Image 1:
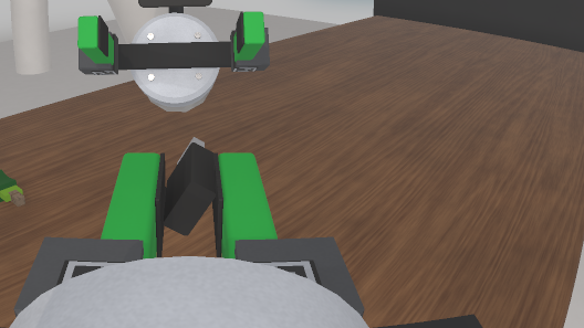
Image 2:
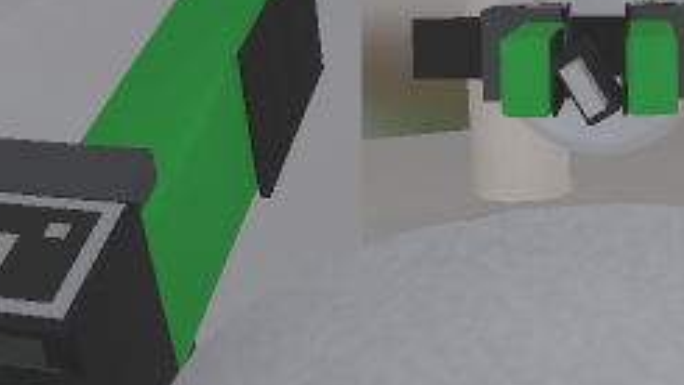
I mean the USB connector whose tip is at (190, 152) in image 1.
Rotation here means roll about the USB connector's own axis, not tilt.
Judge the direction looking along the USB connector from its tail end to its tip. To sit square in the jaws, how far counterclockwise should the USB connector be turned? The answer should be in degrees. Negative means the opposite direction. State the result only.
30
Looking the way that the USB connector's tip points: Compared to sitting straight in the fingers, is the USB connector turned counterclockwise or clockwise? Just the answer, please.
clockwise
